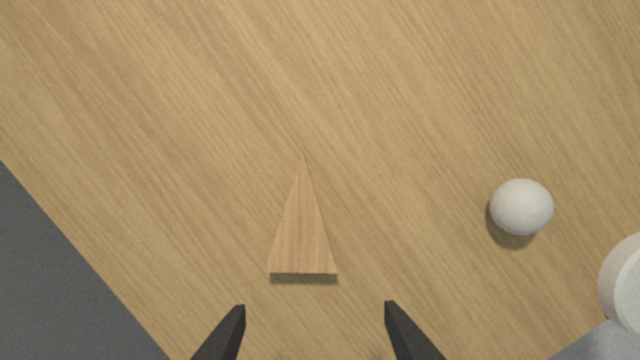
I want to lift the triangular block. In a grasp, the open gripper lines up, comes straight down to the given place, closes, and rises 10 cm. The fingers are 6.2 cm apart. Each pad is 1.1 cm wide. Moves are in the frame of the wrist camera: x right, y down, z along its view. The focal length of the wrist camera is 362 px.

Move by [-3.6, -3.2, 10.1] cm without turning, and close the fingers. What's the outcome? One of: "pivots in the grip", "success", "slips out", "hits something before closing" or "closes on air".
hits something before closing

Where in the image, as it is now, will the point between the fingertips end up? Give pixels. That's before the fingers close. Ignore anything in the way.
[267, 217]

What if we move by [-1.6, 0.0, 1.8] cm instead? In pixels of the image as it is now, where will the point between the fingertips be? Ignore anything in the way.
[284, 299]

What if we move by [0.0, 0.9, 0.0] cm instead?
[315, 333]

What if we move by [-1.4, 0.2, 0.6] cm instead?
[285, 311]

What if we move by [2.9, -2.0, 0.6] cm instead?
[376, 265]
